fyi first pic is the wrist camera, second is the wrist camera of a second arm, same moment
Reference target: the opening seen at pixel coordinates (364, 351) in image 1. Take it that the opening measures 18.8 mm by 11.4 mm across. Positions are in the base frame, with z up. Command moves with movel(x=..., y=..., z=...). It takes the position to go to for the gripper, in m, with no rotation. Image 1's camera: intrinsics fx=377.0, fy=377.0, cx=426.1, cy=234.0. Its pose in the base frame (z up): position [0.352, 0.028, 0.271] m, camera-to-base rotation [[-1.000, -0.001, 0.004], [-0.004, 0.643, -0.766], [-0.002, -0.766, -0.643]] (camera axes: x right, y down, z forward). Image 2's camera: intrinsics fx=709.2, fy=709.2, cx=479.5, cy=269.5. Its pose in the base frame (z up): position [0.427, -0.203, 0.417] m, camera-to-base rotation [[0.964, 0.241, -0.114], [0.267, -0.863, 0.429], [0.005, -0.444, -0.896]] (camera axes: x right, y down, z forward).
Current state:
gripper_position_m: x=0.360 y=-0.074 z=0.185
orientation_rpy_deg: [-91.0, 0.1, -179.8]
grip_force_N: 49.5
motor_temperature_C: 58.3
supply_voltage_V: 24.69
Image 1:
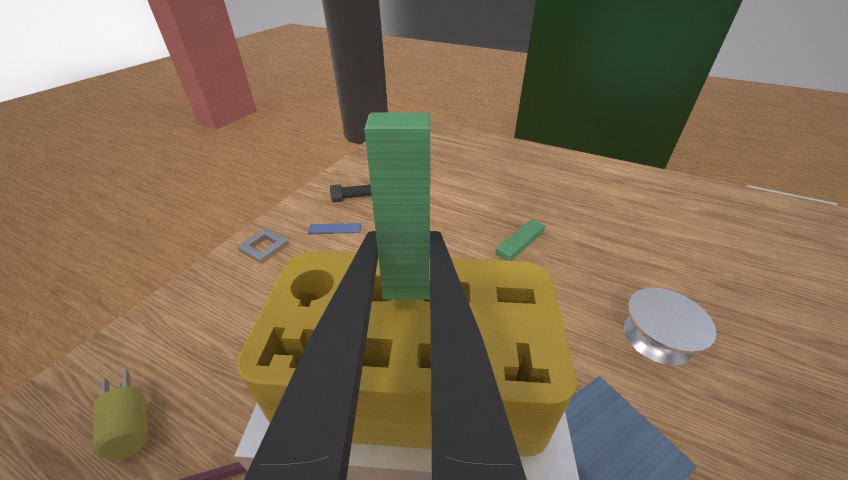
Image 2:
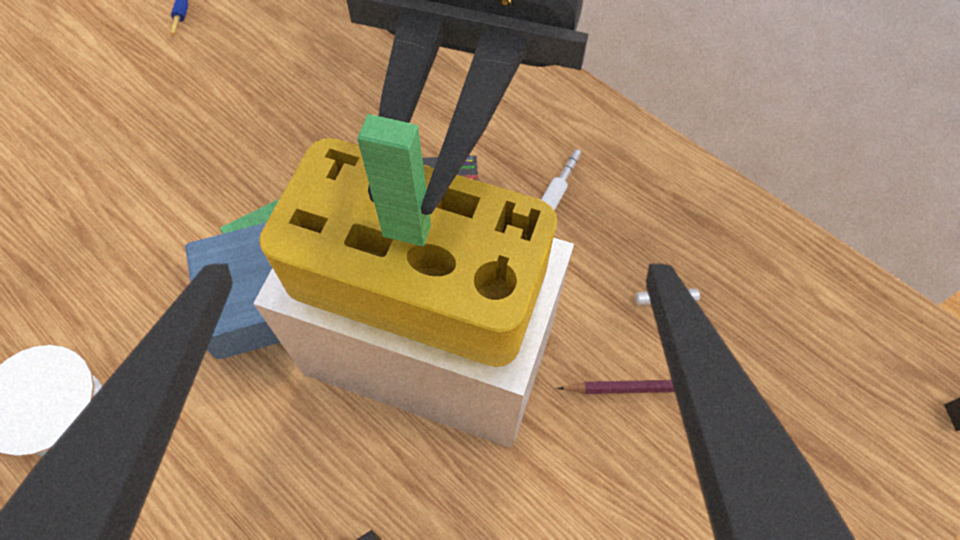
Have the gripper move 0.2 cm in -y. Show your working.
Now at x=0.360 y=-0.074 z=0.185
Move by x=0.000 y=-0.002 z=0.000
x: 0.360 + 0.000 = 0.360
y: -0.074 - 0.002 = -0.076
z: 0.185 + 0.000 = 0.185
Final answer: movel(x=0.360, y=-0.076, z=0.185)
